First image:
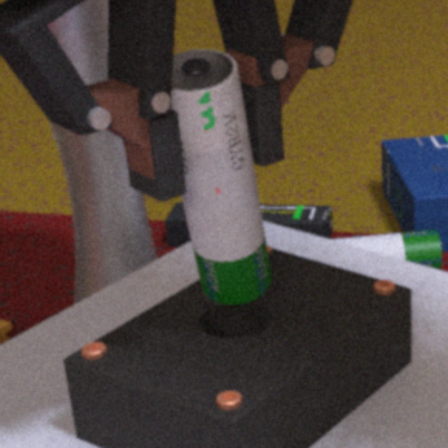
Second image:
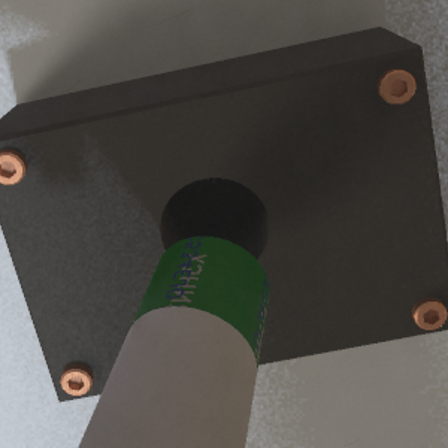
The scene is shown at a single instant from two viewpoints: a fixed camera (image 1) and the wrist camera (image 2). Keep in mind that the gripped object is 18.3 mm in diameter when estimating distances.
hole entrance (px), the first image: (235, 319)
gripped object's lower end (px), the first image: (236, 281)
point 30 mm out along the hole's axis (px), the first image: (226, 218)
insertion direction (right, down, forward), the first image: [-0.02, 0.88, 0.48]
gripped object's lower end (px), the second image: (212, 282)
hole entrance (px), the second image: (214, 228)
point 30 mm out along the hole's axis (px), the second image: (217, 338)
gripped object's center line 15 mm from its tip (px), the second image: (190, 357)
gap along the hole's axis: 1.3 cm
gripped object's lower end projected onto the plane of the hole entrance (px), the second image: (212, 242)
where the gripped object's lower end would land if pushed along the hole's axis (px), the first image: (240, 323)
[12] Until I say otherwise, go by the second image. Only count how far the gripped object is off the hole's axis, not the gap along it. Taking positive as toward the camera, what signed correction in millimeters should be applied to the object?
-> +3 mm
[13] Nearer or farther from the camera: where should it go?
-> nearer
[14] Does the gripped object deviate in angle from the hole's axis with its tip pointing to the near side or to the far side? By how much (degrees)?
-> near side, 9°
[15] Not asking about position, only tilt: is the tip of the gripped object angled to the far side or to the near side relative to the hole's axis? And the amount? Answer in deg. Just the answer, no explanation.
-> near side, 9°
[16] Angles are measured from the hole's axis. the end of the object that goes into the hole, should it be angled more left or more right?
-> left
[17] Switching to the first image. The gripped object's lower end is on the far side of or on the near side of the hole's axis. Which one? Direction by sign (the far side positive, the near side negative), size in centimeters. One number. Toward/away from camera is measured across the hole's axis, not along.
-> -0.2
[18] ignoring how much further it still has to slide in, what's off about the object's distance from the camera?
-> it's too close
